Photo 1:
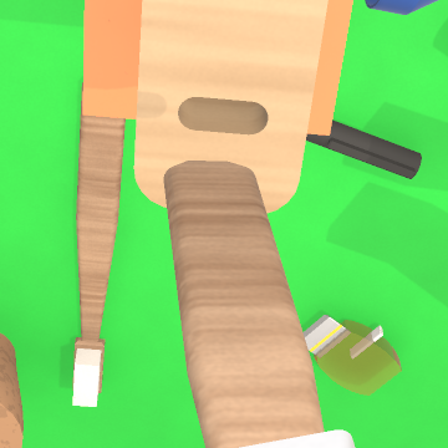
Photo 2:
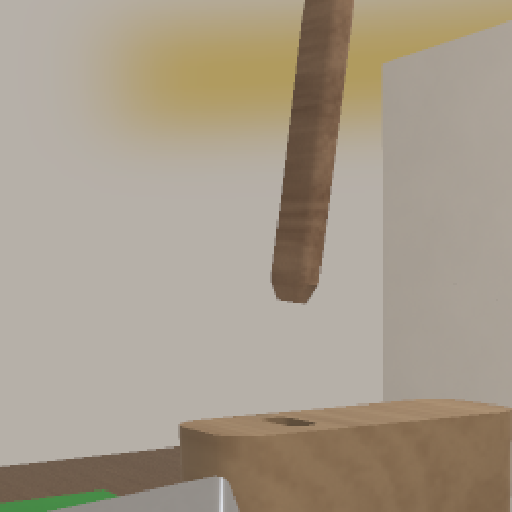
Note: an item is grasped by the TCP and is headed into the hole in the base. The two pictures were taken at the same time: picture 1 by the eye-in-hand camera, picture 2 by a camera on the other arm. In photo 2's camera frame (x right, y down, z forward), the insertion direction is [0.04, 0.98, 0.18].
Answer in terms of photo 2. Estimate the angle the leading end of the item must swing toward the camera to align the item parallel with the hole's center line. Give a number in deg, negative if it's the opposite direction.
+1
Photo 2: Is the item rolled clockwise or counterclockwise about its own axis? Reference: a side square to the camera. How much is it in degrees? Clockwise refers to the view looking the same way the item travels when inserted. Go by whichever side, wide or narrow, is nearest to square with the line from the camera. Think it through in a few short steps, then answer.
Across its leading end, its midline runs from (285, 301) to (297, 302)
Square to the camera, that would run from (284, 301) to (299, 302)
So it's rolled about 31° counterclockwise
Answer: counterclockwise, 31°
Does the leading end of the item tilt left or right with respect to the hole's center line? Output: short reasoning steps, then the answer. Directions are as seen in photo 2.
Leading end at (291, 301)
50 mm back along its center line: (323, 43)
If it were straight, that would be at (286, 43)
The difference has a component of 36.9 px right
At about 5.15 px/mm, that's 36.9 / 5.15 = 7.2 mm
Its back end leans asin(7.2 / 50) = 8° that way, so its leading end points left
Answer: left
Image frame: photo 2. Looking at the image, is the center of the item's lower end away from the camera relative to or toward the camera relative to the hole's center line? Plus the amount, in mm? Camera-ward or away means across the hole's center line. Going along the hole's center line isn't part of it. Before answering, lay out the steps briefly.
Photo 2: leading end at (291, 301), hole at (288, 421)
Photo 1: leading end at (207, 169), hole at (223, 116)
Let g be the gap along the axis, d the offset away from photo 2's camera, and s the offset to the right in photo 2
s ≈ 1.2 mm
In photo 2 it looks 24.5 mm out along the axis: 0.99 g + 0.13 d = 24.5
In photo 1 it looks -2.6 mm across the axis (right is positive): -0.82 d + 0.58 s = -2.6
Solving: g = 24.2 mm, d = 4.0 mm
Answer: away, 4.0 mm
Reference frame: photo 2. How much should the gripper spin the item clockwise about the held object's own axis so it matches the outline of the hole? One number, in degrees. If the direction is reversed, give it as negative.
+1
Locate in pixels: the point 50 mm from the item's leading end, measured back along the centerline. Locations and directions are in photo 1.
(245, 345)
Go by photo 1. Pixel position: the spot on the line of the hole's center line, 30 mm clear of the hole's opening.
(224, 207)
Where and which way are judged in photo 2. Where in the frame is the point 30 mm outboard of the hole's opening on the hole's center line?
(285, 272)
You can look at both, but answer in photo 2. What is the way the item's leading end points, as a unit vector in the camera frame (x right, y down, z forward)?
[-0.10, 0.97, 0.20]
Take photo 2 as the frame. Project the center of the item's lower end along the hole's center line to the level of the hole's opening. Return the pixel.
(294, 418)
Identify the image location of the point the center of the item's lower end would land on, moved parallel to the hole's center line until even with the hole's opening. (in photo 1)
(208, 99)
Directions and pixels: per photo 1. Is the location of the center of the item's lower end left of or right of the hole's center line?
left
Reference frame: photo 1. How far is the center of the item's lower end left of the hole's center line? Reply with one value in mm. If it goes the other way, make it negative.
+2.7
